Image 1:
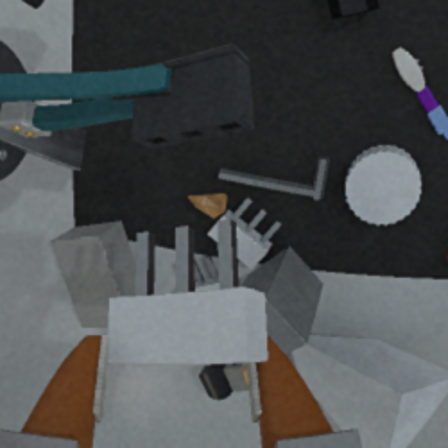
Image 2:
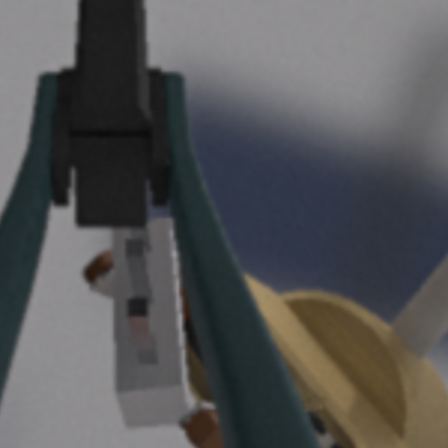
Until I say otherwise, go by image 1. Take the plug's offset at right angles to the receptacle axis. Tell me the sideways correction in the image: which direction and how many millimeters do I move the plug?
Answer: Right, 2 mm
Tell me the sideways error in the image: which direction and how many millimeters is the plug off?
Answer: Left, 2 mm
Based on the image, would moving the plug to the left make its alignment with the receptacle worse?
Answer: Yes
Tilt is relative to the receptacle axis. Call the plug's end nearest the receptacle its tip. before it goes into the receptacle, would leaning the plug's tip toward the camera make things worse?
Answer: no
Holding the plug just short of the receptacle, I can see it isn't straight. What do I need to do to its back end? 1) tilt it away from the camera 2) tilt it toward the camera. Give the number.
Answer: 1
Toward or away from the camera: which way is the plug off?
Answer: Toward the camera
